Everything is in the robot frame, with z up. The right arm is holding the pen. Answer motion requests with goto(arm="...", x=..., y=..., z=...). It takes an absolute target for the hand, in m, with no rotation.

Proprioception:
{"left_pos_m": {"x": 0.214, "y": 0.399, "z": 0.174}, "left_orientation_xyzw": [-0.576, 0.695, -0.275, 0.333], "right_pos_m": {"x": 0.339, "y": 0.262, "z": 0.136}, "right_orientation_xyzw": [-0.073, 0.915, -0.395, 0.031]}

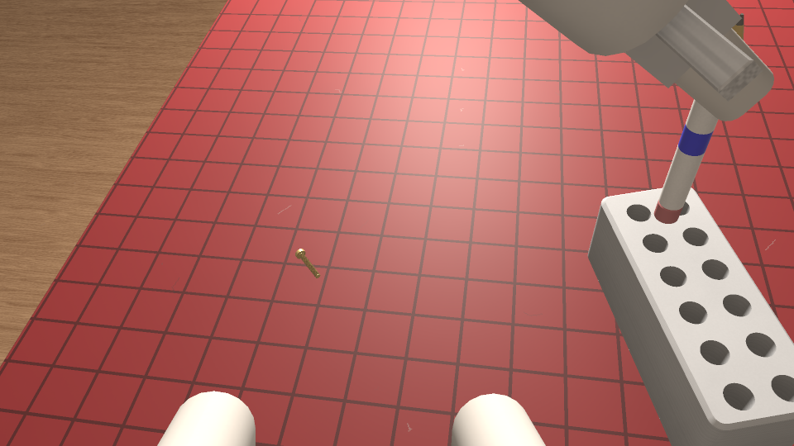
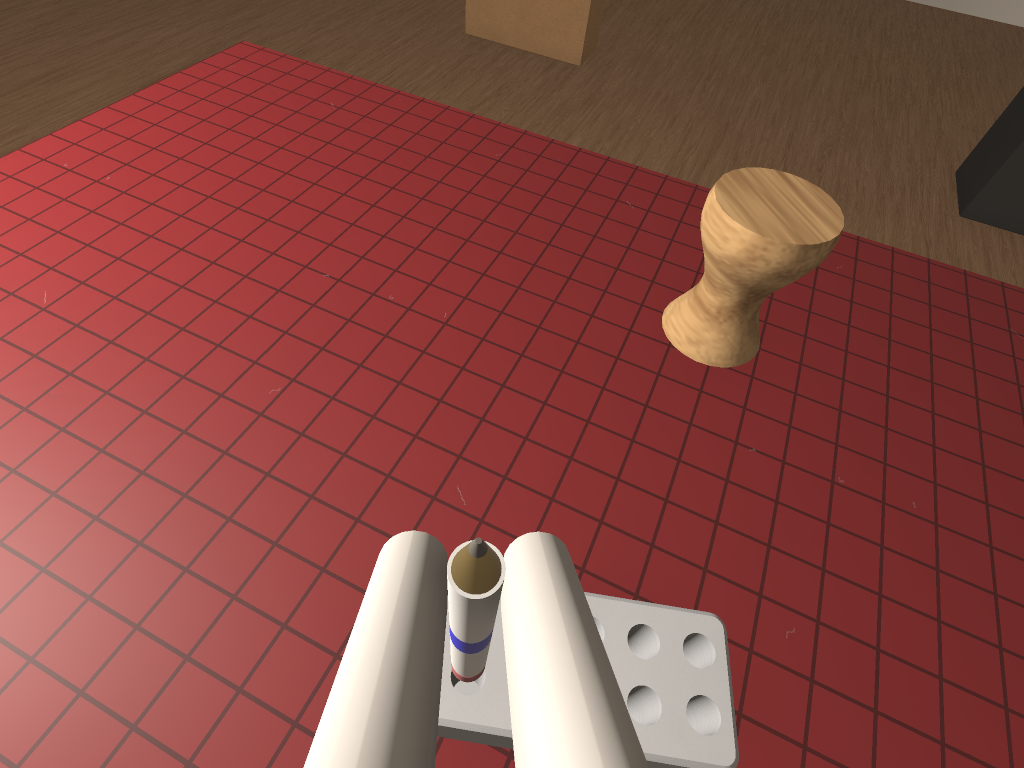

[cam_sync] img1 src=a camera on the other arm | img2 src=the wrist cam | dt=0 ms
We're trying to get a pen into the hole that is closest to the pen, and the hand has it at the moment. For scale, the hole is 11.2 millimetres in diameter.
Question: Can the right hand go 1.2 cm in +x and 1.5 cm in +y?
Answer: goto(arm="right", x=0.351, y=0.277, z=0.136)
